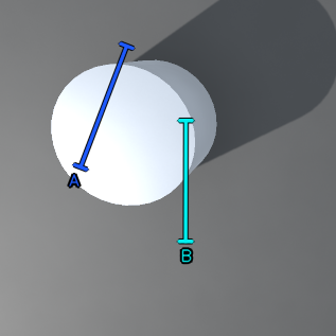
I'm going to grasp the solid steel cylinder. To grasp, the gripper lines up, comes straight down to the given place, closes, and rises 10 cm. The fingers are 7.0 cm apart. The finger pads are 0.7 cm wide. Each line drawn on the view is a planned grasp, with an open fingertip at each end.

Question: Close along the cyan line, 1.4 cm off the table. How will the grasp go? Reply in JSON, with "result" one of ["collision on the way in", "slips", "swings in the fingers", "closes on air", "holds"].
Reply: {"result": "collision on the way in"}
